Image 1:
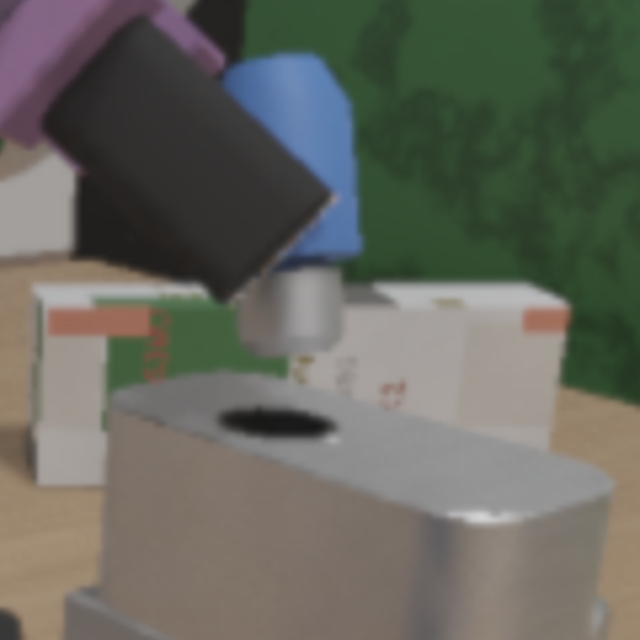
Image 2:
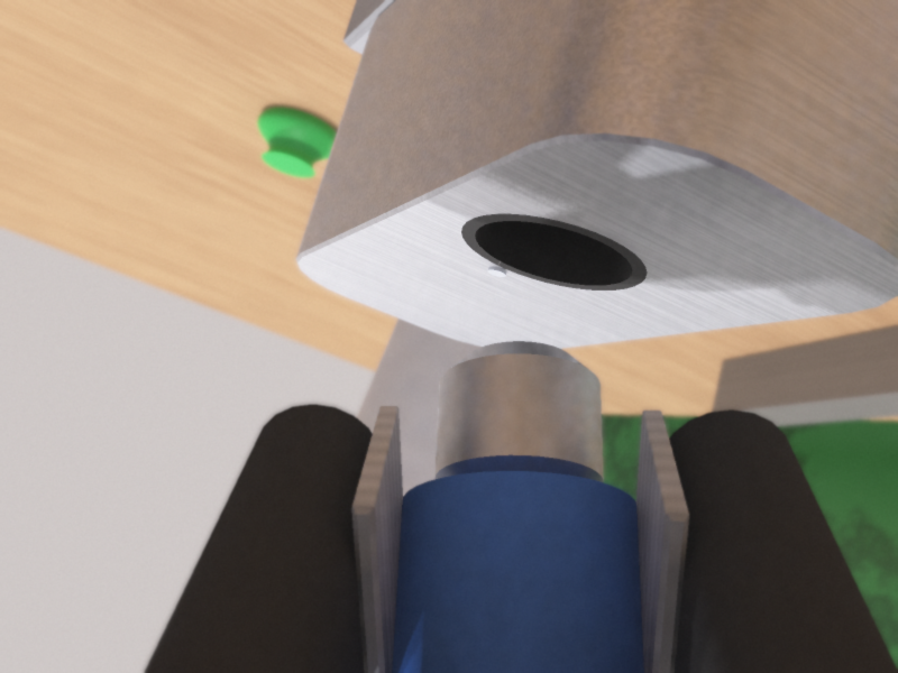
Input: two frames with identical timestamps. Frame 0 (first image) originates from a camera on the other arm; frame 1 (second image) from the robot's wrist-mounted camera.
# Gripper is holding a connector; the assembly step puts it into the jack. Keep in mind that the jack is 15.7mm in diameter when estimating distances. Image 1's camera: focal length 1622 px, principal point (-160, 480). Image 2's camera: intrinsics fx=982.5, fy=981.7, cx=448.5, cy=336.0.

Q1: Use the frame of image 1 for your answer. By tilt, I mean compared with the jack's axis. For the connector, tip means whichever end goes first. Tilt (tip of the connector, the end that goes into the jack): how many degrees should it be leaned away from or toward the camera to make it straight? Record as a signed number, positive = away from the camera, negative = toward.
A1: 15°
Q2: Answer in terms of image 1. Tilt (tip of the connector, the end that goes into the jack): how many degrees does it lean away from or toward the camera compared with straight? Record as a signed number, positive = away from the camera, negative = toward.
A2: -15°
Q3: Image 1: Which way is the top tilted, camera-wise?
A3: Away from the camera.
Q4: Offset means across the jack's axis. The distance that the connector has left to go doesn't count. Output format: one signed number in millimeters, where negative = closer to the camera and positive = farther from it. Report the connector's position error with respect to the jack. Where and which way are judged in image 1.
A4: -1
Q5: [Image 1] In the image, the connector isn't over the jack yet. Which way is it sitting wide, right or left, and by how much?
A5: Right, 1 mm
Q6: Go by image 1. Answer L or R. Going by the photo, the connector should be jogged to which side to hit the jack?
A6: L
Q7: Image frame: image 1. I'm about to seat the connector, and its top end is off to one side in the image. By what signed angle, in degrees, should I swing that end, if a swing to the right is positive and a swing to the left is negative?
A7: 9°
